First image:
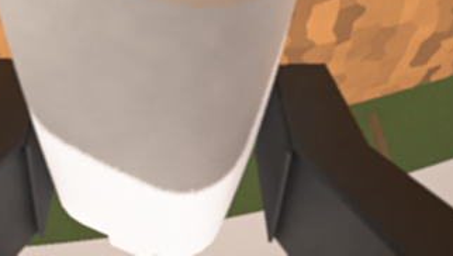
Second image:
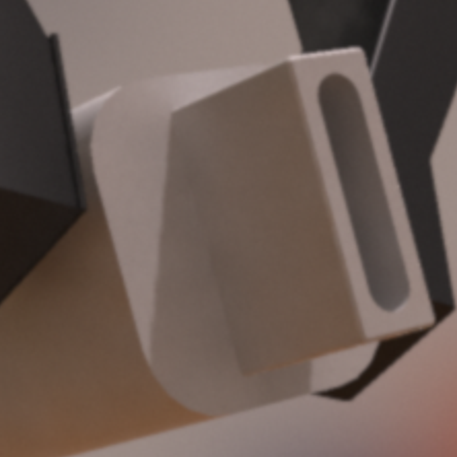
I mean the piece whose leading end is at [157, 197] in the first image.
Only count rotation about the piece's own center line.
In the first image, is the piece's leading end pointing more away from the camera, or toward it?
Away

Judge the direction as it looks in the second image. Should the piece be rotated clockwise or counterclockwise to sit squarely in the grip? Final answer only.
Clockwise

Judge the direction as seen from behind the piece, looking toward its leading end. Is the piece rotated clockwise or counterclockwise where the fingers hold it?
Clockwise
